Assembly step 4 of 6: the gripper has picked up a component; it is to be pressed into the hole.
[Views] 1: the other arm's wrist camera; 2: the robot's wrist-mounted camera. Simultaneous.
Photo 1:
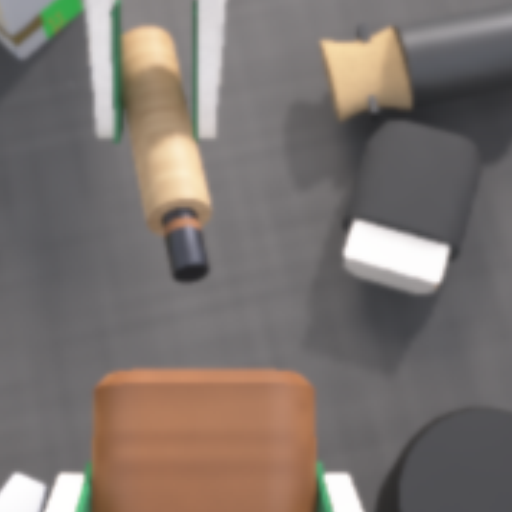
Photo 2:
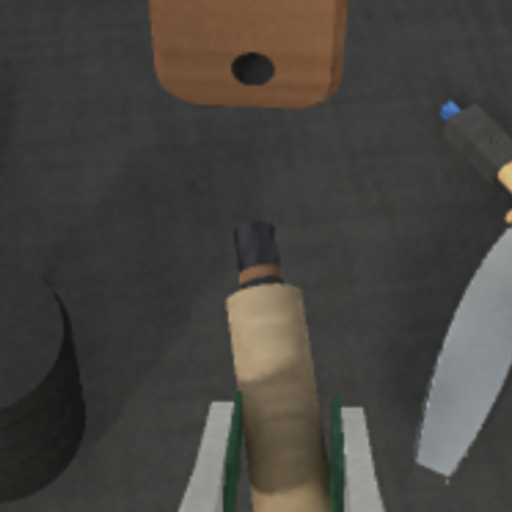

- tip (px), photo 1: [191, 273]
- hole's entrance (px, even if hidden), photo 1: [198, 388]
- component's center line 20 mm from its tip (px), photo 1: [166, 157]
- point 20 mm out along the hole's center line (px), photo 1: [198, 231]
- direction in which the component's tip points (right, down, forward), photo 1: [0.18, 0.83, -0.52]
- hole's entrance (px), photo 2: [253, 69]
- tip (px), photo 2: [253, 228]
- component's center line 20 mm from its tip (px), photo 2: [276, 381]
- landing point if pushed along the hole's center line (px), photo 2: [260, 134]
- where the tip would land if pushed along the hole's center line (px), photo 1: [190, 399]
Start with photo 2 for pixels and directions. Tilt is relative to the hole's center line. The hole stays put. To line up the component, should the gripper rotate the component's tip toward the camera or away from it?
Rotate the tip 17° away from the camera.
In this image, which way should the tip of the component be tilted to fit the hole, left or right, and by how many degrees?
Right, 12 degrees
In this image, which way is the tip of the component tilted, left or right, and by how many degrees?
Left, 12 degrees
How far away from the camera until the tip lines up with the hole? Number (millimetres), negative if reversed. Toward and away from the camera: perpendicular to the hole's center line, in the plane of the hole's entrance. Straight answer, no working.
-11.7
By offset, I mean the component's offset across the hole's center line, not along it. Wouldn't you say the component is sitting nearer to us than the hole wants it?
No
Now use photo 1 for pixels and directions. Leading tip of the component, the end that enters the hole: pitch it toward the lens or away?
Away
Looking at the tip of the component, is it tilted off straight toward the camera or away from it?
Toward
